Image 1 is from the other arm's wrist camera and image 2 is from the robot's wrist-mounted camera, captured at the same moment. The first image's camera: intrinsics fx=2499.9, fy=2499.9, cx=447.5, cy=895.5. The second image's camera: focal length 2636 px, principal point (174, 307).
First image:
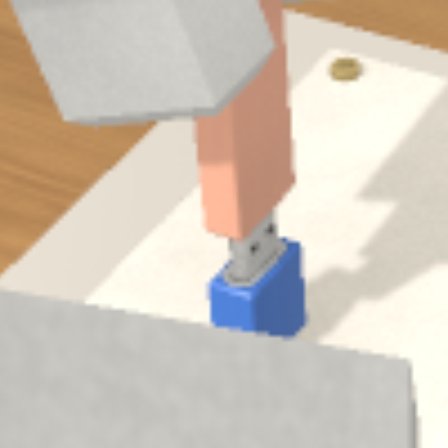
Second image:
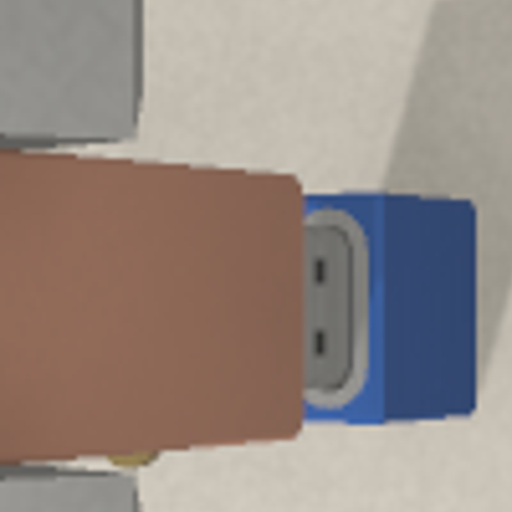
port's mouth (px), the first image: (254, 261)
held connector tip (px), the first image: (255, 260)
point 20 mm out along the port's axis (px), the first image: (241, 109)
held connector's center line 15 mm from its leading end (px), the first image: (245, 147)
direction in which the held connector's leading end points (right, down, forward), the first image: [0.01, 0.65, 0.76]
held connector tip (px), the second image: (327, 307)
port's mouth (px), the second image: (328, 308)
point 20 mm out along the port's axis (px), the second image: (122, 308)
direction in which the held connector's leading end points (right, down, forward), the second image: [0.51, 0.00, 0.86]
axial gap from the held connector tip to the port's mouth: 0.1 mm
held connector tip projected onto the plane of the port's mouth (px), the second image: (329, 307)
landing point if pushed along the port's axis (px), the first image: (255, 261)
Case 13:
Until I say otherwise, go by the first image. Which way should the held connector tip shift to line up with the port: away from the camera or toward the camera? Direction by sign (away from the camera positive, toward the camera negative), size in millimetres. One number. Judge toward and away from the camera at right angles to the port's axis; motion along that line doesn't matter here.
0.0
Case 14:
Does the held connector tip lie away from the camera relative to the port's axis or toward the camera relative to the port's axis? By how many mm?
0.0 mm
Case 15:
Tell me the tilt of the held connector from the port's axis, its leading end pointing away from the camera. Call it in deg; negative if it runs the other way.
0
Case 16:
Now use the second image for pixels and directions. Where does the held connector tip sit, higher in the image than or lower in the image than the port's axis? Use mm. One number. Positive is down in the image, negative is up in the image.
-0.1
